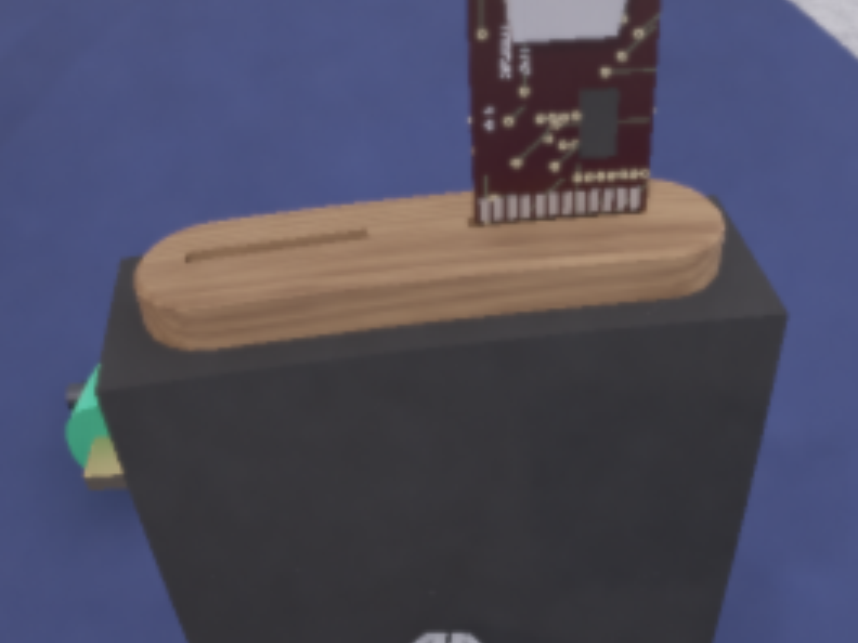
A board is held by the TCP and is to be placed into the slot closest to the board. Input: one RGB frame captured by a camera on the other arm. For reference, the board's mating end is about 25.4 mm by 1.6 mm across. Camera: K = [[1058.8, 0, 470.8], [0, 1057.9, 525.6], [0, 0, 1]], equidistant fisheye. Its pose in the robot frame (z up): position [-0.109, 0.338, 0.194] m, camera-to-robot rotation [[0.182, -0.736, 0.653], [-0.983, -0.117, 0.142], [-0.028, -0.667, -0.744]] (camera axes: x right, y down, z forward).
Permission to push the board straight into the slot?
Yes. It's lined up and straight, so slide it straight in.
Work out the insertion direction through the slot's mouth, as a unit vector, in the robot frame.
[0.00, 0.00, -1.00]
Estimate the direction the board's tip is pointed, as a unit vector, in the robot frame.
[0.00, 0.00, -1.00]
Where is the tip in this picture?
(560, 213)
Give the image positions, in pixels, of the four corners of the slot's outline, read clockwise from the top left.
(466, 218), (643, 204), (647, 213), (468, 227)
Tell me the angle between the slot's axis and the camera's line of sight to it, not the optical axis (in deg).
58.7°
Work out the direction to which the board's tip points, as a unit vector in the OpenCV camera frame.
[0.03, 0.67, 0.74]
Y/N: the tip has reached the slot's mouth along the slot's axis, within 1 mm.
yes
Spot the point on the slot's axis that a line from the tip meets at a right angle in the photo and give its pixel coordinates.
(557, 214)
